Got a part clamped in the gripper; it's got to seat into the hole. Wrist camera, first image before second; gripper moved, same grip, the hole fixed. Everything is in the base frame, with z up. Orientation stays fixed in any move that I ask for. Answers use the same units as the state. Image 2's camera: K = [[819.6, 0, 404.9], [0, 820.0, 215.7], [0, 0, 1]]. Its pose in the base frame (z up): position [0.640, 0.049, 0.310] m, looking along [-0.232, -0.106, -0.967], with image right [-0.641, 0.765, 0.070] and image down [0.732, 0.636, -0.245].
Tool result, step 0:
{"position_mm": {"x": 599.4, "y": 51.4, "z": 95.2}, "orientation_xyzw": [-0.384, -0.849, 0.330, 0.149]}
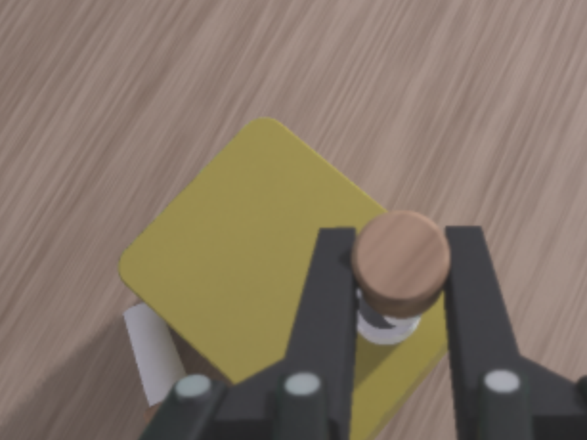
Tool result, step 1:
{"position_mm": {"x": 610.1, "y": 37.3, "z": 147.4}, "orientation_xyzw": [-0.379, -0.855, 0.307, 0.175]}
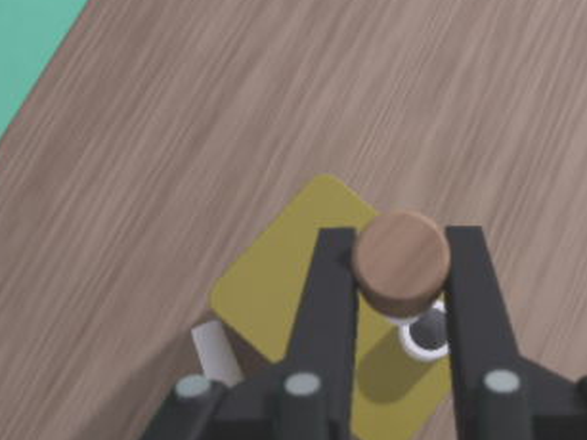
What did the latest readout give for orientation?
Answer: [-0.379, -0.855, 0.307, 0.175]
